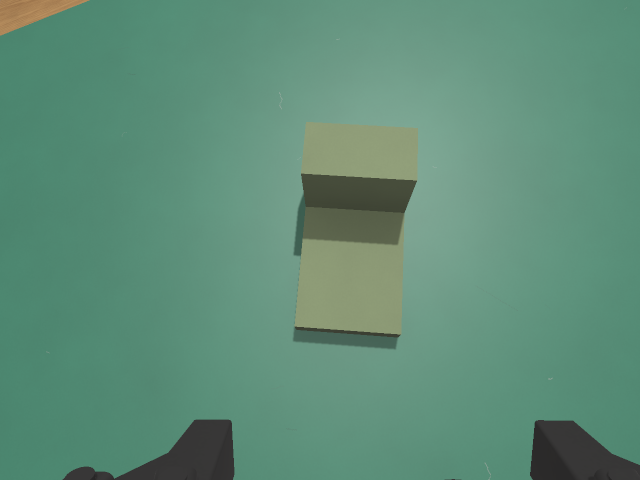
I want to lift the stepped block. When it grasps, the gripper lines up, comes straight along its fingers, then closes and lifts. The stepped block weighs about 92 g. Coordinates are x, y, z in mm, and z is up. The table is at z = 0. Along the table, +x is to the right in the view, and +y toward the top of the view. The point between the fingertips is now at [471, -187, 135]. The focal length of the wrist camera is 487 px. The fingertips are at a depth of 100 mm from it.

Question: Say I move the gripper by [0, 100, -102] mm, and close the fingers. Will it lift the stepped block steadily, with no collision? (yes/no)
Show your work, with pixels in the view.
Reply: Open fingertips: [286, 194] and [417, 192]
Their height above the table: 33 mm
Way in: clear.
The fingers overlap it by 15 mm from their tips.
Width at the pads: 49 mm
Once gripped, the pads press on it head-on.
Weight: about 92 g
Center of mass: [355, 210]
The pads can hold that.
Answer: yes
